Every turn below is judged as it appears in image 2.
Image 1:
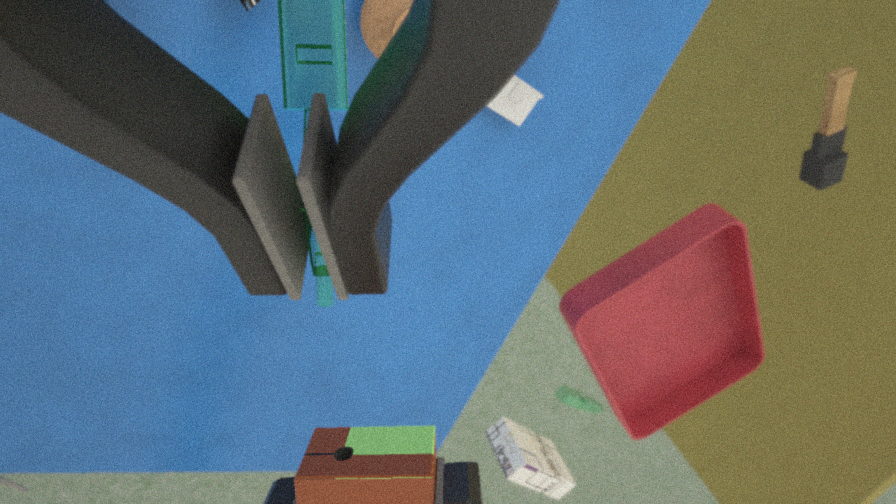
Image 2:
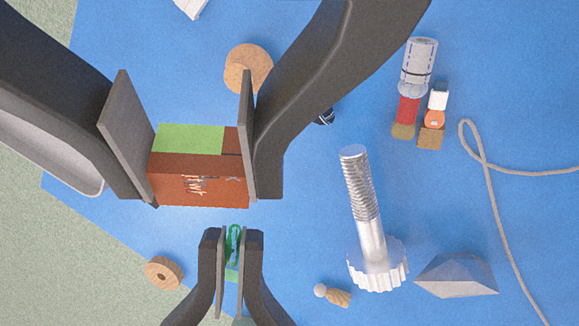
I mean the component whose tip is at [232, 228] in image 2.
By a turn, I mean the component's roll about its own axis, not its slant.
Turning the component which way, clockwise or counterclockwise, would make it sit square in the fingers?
Counterclockwise
